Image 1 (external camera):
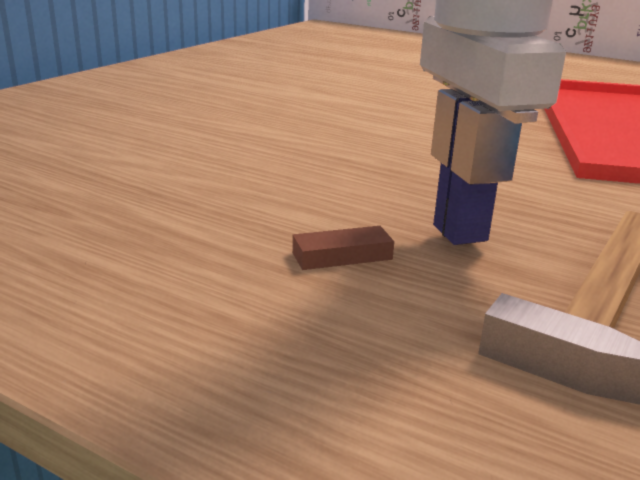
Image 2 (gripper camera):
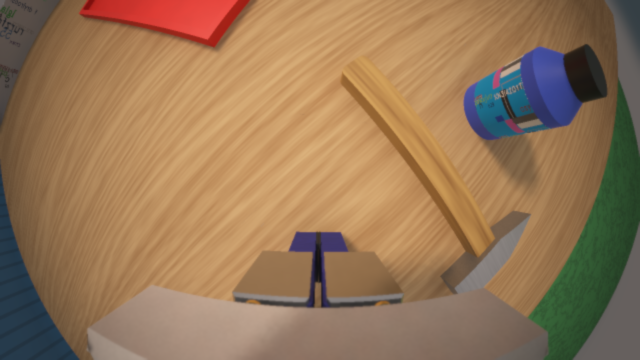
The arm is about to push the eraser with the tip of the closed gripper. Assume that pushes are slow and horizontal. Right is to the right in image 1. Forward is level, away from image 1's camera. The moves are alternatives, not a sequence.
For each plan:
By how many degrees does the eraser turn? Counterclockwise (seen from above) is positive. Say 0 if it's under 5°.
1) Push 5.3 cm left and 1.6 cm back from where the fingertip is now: 0
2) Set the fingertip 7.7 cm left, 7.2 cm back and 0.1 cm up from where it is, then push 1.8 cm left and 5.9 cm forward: -61
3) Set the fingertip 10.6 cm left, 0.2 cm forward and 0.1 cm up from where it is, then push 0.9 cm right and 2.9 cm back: 38
